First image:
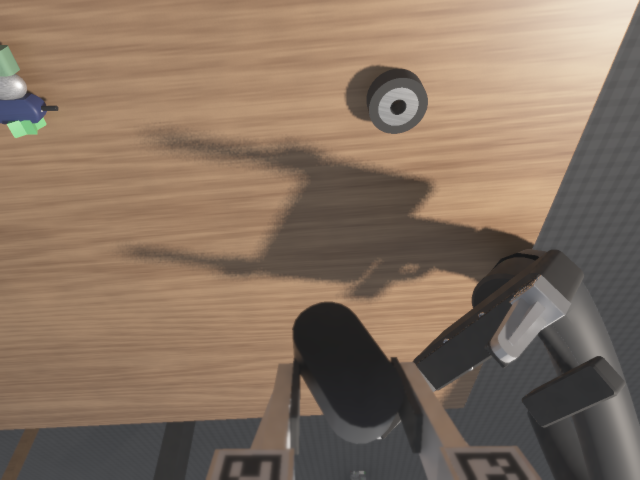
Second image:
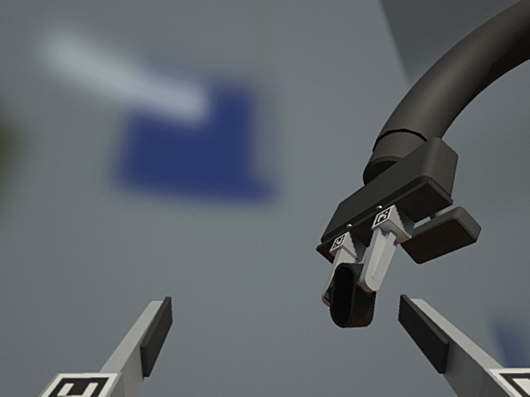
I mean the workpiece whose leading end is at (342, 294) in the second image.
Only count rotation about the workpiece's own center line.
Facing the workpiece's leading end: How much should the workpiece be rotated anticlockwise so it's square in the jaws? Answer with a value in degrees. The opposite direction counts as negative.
30
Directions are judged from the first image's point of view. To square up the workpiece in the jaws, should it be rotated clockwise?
yes
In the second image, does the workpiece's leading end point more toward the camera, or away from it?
toward
